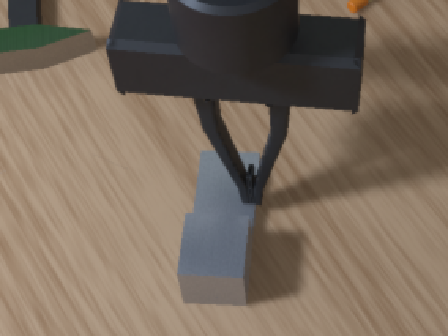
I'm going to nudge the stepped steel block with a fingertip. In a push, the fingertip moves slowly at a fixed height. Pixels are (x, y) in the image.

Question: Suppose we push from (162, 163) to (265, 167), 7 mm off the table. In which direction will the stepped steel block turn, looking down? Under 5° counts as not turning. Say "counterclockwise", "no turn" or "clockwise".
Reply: clockwise
